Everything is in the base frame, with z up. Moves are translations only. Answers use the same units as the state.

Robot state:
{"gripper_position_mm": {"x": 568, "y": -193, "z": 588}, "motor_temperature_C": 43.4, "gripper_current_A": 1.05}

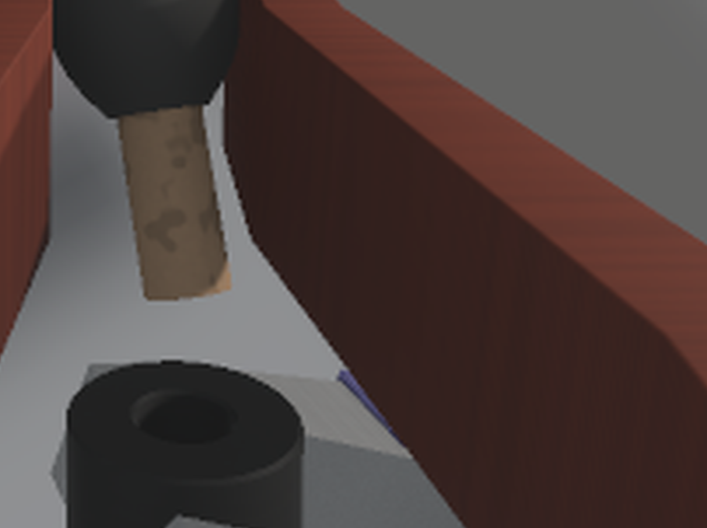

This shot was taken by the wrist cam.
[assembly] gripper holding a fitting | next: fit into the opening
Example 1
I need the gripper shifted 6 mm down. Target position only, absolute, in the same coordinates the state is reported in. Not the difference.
{"x": 568, "y": -193, "z": 582}
